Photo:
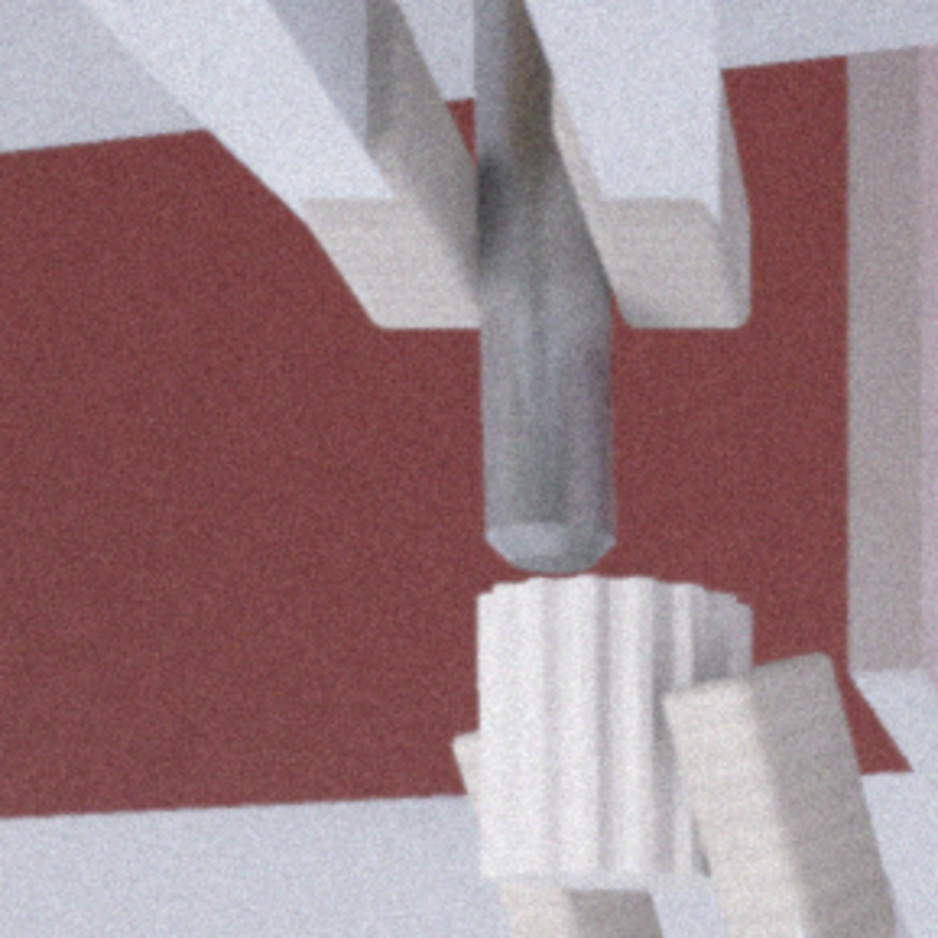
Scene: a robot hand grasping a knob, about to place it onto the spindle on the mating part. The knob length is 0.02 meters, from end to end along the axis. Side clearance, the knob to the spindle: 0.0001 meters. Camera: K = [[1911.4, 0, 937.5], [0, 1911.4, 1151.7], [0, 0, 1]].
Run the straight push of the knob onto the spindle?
No. Shift the knob 4.4 mm left and 5.3 mm closer to the camera. Then push it straight on.

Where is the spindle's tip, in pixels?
(551, 564)

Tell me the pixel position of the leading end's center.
(616, 607)

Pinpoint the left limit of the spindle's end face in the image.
(511, 563)

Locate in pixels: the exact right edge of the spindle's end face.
(590, 565)

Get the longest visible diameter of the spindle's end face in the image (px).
79

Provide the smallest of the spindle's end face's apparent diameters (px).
17

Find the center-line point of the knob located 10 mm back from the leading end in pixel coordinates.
(617, 747)

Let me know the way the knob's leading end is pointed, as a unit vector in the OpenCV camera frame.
[0.00, -1.00, -0.07]

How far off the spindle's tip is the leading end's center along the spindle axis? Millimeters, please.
1.7 mm

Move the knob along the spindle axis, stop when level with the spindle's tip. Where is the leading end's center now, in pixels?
(615, 582)

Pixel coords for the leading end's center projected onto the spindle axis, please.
(552, 590)
